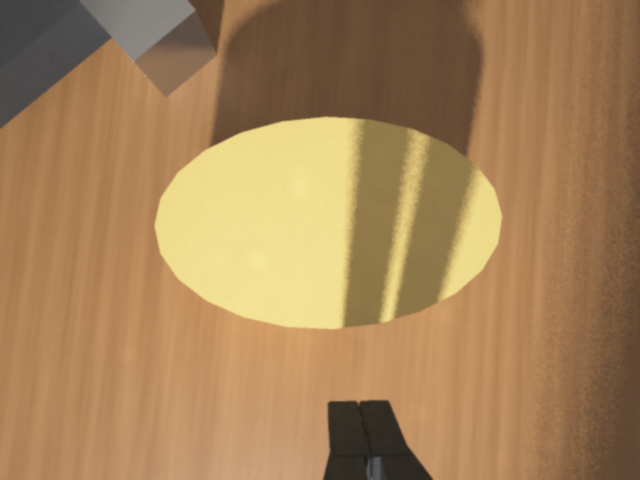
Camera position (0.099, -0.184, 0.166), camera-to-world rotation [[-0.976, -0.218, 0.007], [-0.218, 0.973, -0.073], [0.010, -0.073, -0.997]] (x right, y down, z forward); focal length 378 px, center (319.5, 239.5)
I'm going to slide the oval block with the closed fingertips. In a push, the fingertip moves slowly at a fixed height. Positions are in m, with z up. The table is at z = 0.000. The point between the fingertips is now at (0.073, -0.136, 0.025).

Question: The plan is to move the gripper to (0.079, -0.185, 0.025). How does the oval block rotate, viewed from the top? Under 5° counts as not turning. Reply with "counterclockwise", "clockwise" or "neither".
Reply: counterclockwise

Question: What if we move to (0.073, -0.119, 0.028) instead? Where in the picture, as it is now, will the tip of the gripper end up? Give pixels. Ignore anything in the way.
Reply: (349, 464)
